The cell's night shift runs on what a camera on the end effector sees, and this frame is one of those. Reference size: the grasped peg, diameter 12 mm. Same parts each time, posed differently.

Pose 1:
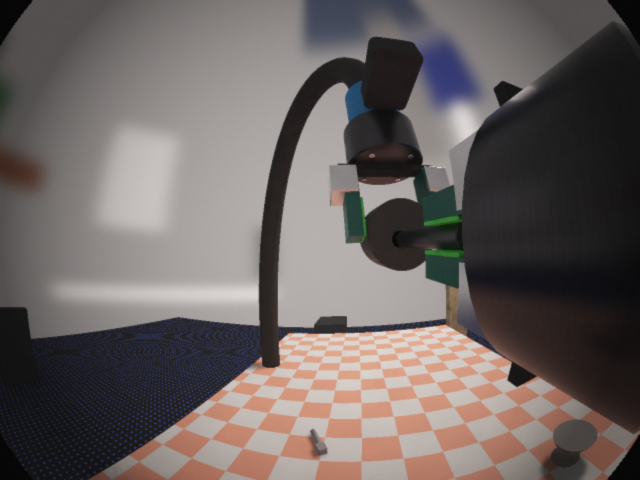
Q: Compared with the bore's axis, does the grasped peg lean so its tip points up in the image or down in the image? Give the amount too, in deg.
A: 0°

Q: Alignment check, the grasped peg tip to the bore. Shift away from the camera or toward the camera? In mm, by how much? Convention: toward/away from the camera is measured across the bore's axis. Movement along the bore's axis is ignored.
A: 0.0 mm

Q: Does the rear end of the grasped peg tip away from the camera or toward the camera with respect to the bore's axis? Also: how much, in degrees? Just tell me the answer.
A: 0°
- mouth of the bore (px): [400, 239]
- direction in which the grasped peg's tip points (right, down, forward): [0.00, 0.01, 1.00]
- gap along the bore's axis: 7.8 mm

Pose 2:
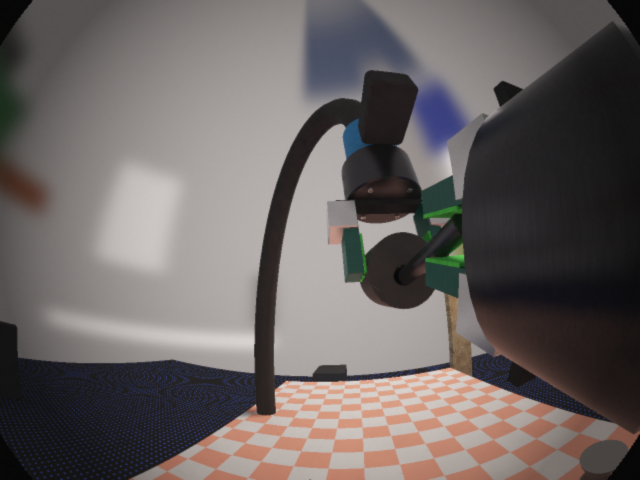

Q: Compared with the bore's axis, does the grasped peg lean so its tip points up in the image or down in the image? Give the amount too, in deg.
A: down, 12°

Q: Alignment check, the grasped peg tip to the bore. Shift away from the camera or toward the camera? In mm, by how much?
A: toward, 1.4 mm

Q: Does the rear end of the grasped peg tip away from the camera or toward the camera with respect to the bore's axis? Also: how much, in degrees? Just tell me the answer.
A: away, 2°
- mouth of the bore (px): [403, 275]
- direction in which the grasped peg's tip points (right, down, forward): [-0.01, 0.42, 0.91]
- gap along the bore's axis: 1.3 mm

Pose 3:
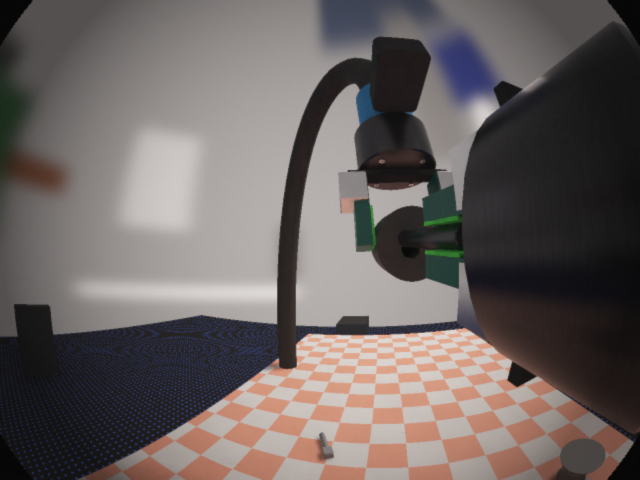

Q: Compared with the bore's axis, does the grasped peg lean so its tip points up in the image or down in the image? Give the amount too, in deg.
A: 0°

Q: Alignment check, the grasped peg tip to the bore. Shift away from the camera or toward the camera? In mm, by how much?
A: away, 4.6 mm

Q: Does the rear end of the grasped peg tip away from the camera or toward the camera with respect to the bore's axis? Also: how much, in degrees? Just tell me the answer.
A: away, 5°
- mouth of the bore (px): [411, 249]
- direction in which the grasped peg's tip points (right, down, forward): [0.01, 0.00, 1.00]

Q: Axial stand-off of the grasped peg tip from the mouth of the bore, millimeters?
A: Hard to tell from this far: probably 0 to 9 mm. A closer look would settle it.

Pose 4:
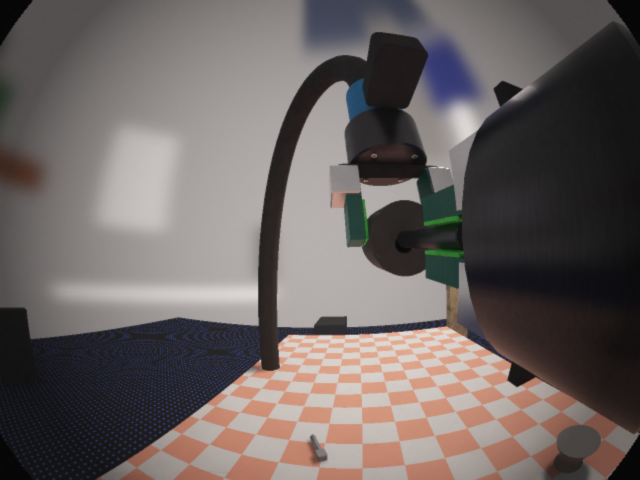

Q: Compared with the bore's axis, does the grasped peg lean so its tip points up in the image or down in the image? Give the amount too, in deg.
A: 0°

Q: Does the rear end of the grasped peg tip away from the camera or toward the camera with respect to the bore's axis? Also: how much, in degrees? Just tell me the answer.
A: 0°
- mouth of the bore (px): [404, 243]
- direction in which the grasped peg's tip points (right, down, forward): [0.00, 0.01, 1.00]
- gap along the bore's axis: 0.2 mm
